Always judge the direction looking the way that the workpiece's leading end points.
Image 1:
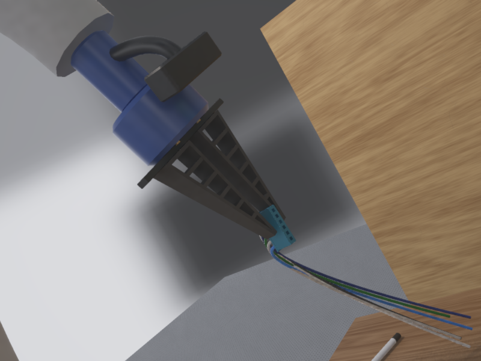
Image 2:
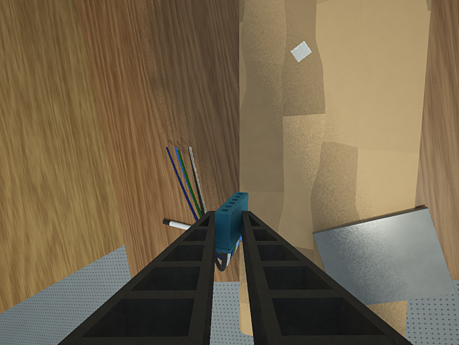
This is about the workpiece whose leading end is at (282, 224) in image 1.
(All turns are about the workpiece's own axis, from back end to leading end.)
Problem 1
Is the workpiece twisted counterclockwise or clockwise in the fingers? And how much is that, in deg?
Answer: counterclockwise, 18°
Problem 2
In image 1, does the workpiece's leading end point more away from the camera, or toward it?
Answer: toward
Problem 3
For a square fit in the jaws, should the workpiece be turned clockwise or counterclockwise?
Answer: clockwise
